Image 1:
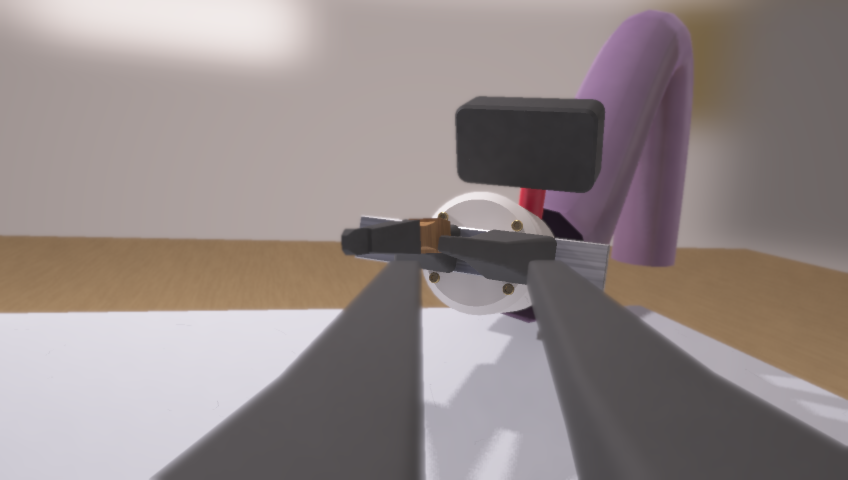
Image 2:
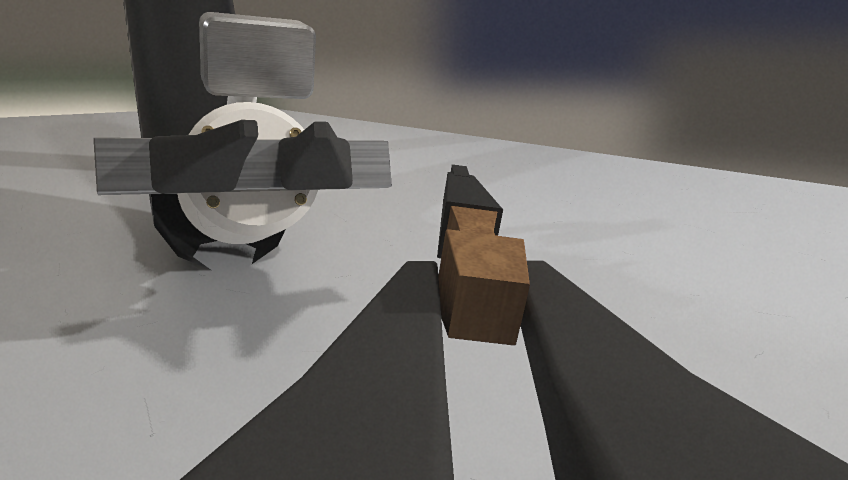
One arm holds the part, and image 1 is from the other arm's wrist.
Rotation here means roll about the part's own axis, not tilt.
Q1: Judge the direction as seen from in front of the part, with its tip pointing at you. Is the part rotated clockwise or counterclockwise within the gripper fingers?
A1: Counterclockwise

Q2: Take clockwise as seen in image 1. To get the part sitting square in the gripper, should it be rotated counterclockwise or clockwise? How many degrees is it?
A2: 8.0° clockwise

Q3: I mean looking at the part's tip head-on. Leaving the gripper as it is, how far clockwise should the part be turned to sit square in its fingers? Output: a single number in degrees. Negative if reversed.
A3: 8.0

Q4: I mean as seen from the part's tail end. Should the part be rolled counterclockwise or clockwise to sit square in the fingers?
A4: Counterclockwise
